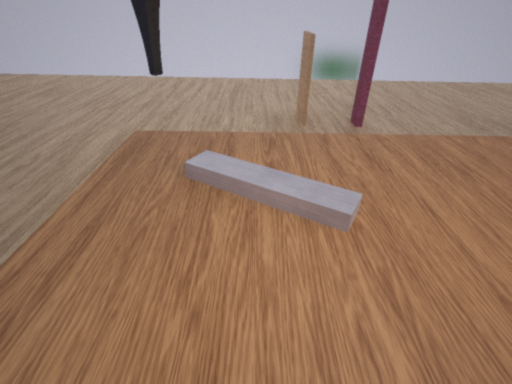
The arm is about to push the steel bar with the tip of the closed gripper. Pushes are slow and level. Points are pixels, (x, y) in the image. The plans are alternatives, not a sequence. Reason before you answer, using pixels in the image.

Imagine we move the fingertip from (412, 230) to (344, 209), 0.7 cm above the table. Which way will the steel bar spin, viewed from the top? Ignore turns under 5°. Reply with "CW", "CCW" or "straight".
Center of mass: (265, 184)
The line of the push goes through the center of mass.
That leaves almost no lever to turn it.
Answer: straight

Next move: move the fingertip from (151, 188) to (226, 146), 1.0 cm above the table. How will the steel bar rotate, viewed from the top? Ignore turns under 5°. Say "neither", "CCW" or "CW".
Center of mass: (265, 184)
Looking along the push, its line passes 7.7 cm left of the center of mass.
Pushing on the left turns it clockwise.
Answer: CW

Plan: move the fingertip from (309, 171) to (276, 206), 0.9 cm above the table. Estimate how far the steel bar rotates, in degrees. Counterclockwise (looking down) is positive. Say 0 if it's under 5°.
Center of mass: (265, 184)
Looking along the push, its line passes 2.4 cm left of the center of mass.
Pushing on the left turns it clockwise.
Answer: -33

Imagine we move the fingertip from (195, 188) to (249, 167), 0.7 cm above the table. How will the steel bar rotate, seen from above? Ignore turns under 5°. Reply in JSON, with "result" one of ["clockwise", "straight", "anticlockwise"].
Center of mass: (265, 184)
Looking along the push, its line passes 3.8 cm left of the center of mass.
Pushing on the left turns it clockwise.
Answer: {"result": "clockwise"}

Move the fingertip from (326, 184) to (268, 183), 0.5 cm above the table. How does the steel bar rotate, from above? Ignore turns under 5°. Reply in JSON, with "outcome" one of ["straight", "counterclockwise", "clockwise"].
Center of mass: (265, 184)
Looking along the push, its line passes 0.8 cm right of the center of mass.
The fingertip meets that side 60° from head-on, so it slides along it, and the force ends up near the center of mass.
Answer: {"outcome": "straight"}
